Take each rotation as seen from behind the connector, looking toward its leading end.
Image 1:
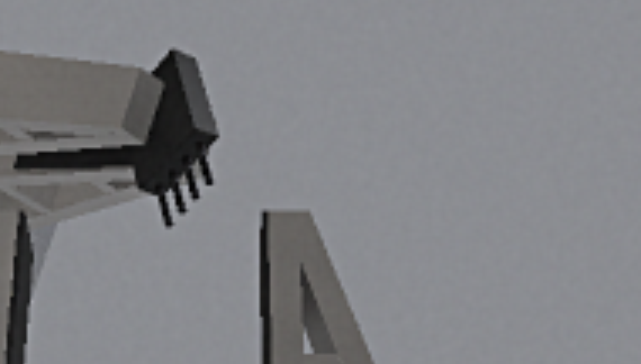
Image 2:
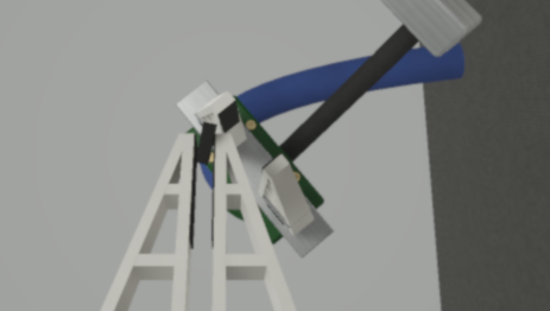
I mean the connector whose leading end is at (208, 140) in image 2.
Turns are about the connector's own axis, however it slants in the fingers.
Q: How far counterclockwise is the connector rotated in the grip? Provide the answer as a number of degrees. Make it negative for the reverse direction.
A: -12

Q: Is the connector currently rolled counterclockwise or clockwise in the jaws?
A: clockwise
